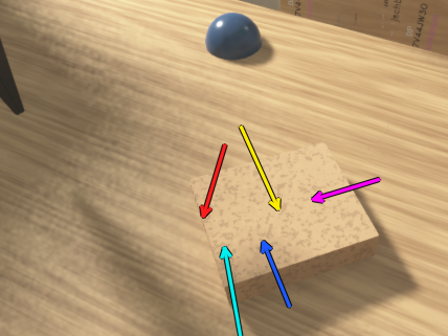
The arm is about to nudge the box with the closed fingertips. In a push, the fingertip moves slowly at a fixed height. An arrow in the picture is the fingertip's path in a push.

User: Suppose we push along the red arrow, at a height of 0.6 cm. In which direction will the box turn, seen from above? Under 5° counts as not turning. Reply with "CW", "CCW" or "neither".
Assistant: CCW

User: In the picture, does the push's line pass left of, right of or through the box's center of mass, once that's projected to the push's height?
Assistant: Left of it

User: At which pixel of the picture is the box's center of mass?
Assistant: [280, 216]

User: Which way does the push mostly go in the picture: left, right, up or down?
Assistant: down

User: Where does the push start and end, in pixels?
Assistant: From [224, 145] to [203, 216]
